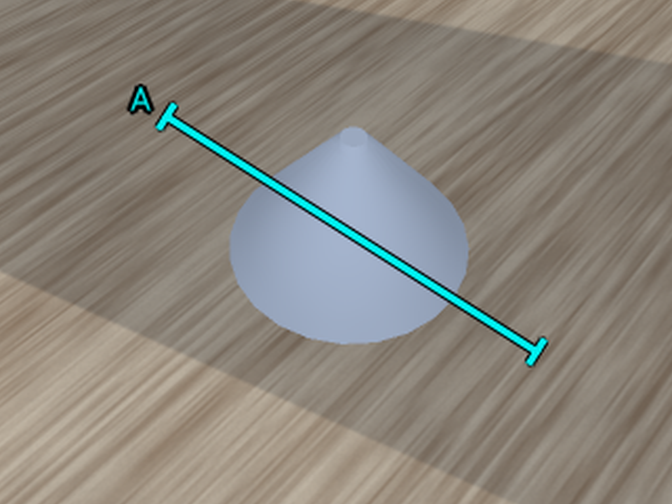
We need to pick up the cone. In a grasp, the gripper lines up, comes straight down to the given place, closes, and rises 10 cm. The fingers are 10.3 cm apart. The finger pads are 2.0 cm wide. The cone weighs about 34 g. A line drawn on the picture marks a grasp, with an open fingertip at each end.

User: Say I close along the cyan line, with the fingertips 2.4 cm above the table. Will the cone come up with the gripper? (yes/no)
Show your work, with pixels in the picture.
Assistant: Open fingertips: (166, 116) and (536, 351)
Way in: clear.
The fingers overlap it by 1.2 cm from their tips.
They meet a corner or a slope.
That's too steep for friction to hold.
Answer: no
